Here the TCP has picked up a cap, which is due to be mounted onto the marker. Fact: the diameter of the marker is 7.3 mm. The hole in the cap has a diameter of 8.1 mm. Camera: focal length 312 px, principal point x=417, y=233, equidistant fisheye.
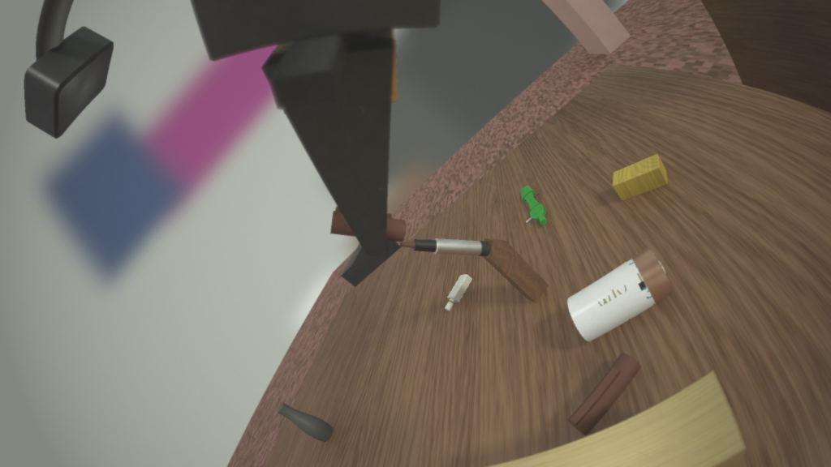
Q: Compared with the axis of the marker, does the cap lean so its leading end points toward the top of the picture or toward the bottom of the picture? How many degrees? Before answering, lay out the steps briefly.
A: Leading end at x=403, y=231
30 mm back along its center line: x=347, y=224
If it were straight, that would be at x=347, y=227
The difference has a component of 3.3 px toward the top of the picture
At about 1.91 px/mm, that's 3.3 / 1.91 = 1.7 mm
Its tail end leans asin(1.7 / 30) = 3° that way, so its leading end points toward the bottom of the picture
Final answer: down, 3 degrees
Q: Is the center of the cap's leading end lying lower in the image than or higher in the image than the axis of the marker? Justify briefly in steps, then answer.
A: Leading end at x=403, y=231, marker at x=400, y=244
Gap along the axis ≈ 0.5 mm
Pushed straight on, it lands at x=404, y=231
Its miss has a component of 13.3 px toward the top of the picture
Scale that way ≈ 1.81 px/mm
Offset = 13.3 / 1.81 = 7.3 mm
Final answer: higher
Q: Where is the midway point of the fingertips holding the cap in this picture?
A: x=376, y=234
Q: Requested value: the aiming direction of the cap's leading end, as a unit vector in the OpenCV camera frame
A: [0.96, 0.12, 0.27]
